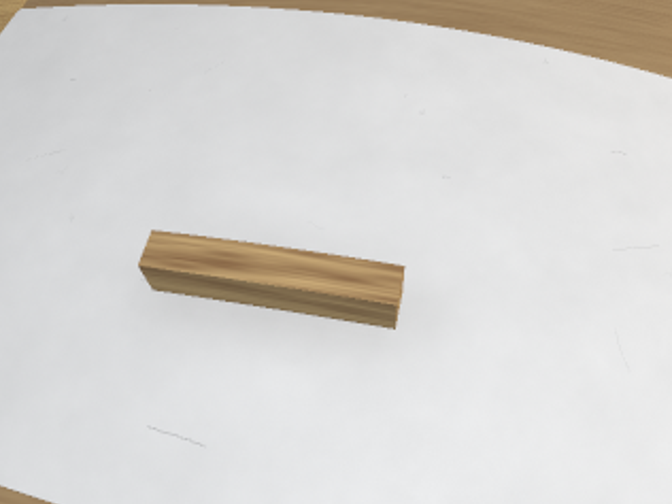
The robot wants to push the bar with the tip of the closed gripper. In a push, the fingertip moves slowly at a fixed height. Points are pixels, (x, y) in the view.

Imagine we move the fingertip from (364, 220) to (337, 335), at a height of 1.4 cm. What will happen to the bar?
It slides, and turns clockwise by about 35° (seen from above).
